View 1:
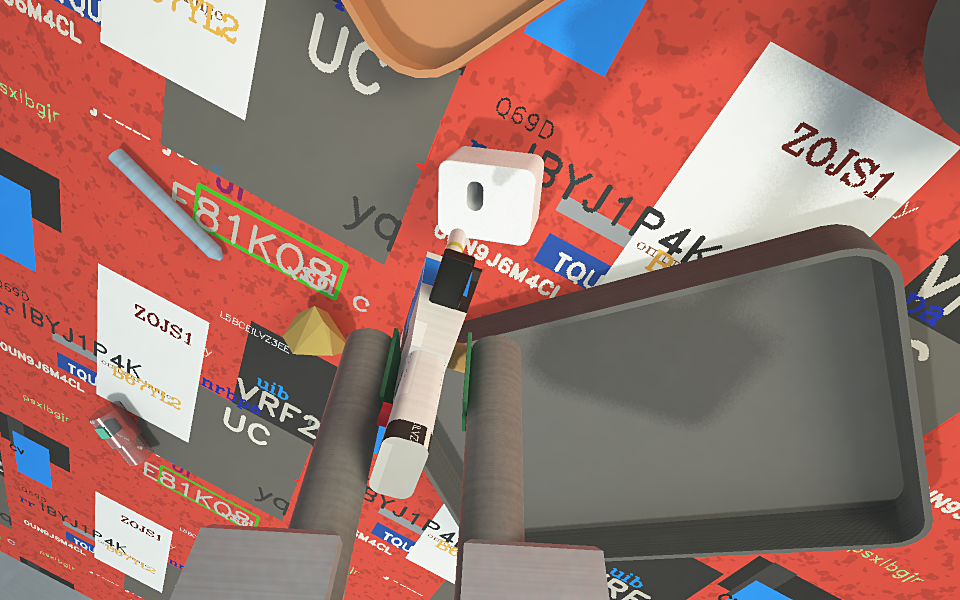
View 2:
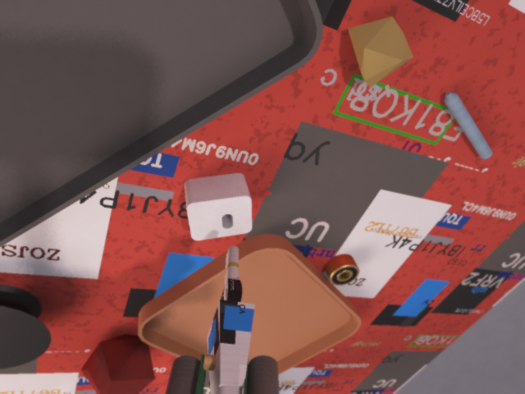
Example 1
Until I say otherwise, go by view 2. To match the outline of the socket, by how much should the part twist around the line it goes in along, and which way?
Anticlockwise, 16°.
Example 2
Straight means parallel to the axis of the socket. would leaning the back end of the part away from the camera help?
yes
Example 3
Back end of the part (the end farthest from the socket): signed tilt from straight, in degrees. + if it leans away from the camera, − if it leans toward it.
-2°
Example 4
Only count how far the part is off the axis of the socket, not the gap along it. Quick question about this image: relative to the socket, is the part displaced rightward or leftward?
It's displaced leftward.
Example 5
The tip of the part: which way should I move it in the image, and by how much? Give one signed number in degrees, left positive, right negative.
10°
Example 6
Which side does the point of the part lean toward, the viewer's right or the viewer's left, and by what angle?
The viewer's right, 10°
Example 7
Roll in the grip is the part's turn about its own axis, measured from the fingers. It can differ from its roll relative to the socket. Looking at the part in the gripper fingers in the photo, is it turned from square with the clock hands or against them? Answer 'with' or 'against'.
with
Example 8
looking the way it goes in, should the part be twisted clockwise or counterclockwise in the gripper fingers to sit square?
counterclockwise
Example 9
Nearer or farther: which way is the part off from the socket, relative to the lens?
Nearer
